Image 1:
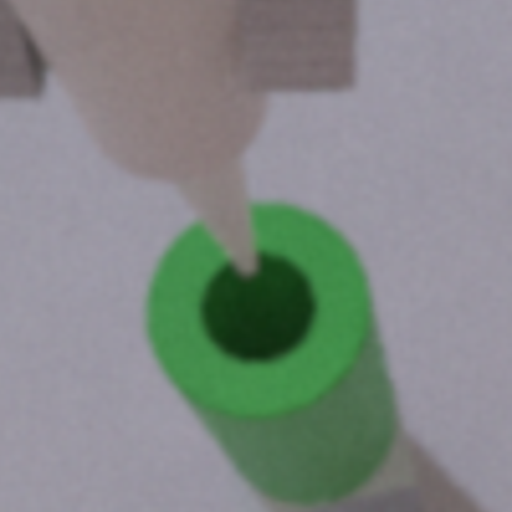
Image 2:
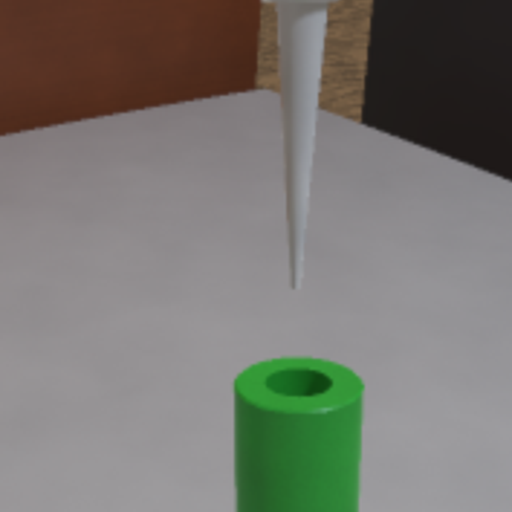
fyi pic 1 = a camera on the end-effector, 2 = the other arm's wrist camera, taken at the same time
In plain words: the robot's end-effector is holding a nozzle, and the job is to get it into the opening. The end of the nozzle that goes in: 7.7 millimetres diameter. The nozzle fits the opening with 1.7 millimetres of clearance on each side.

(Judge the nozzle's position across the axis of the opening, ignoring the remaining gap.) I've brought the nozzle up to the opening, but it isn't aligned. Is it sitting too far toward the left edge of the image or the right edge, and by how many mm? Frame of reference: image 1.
The right edge, 0.8 mm
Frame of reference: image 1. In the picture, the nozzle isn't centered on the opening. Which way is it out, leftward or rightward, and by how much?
Rightward, 0.8 mm
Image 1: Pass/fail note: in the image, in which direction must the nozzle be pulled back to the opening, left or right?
Left
